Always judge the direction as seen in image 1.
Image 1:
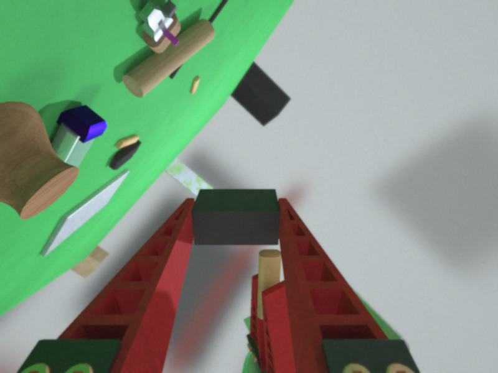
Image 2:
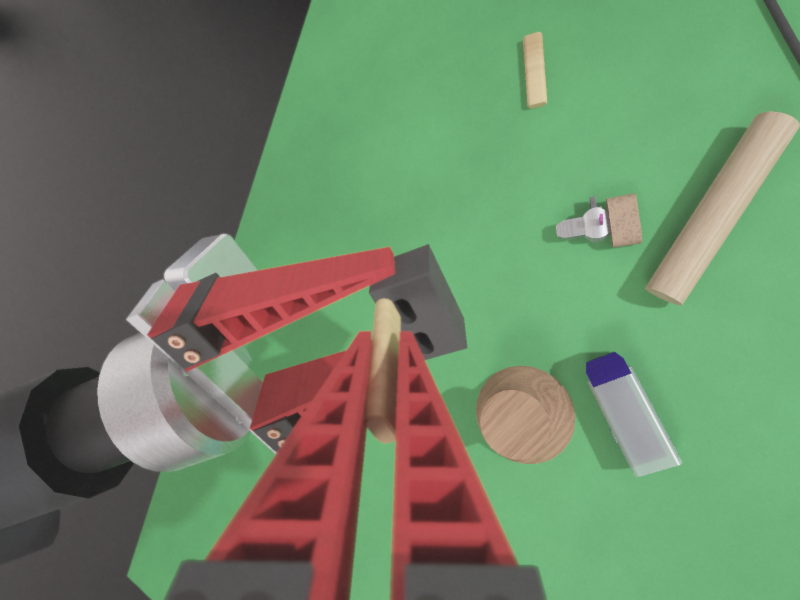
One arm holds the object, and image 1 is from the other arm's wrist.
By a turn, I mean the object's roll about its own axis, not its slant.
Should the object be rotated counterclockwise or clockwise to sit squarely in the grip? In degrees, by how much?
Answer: 23.4 degrees counterclockwise
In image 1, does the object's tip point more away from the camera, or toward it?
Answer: toward
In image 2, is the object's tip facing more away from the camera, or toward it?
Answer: away
